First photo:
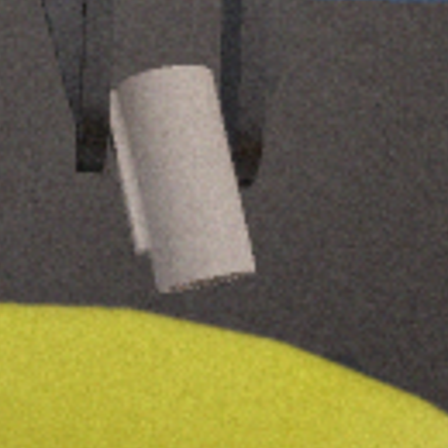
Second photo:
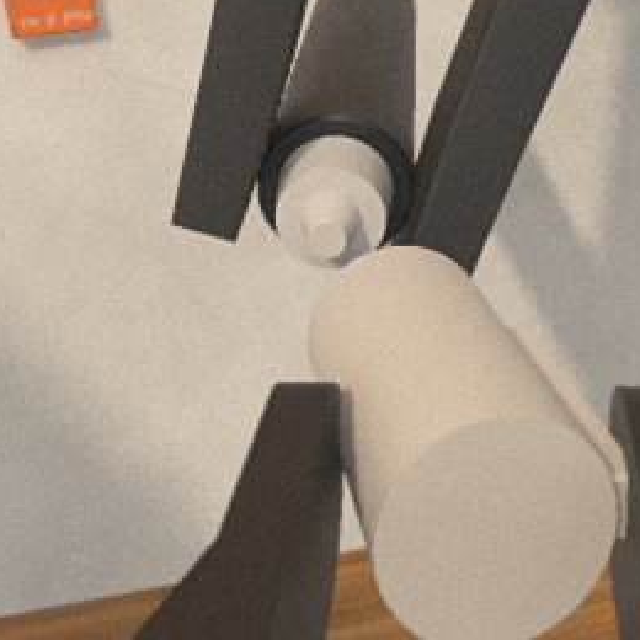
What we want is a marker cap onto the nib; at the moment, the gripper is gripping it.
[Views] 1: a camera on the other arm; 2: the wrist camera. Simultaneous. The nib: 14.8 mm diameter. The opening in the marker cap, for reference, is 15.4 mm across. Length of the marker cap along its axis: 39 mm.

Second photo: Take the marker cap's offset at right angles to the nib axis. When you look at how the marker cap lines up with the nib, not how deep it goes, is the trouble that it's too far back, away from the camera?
Yes

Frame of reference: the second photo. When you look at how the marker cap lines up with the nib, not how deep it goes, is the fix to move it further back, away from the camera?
No

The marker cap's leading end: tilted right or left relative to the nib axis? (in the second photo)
Left

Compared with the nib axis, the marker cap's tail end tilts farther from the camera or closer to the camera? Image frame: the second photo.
Closer

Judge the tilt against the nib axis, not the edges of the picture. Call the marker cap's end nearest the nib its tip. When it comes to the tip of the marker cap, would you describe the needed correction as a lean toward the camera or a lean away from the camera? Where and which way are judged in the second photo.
Toward
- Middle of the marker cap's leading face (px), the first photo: (207, 282)
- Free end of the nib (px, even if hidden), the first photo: (257, 347)
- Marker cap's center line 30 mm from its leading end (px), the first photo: (173, 129)
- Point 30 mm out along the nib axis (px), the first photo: (251, 193)
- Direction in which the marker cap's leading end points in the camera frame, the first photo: [0.22, 0.98, 0.03]
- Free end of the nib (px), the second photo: (327, 240)
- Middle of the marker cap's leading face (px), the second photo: (396, 331)
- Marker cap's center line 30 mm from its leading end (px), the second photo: (467, 473)
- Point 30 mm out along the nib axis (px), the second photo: (303, 382)
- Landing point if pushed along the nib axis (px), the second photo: (398, 273)
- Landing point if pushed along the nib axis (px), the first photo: (209, 350)
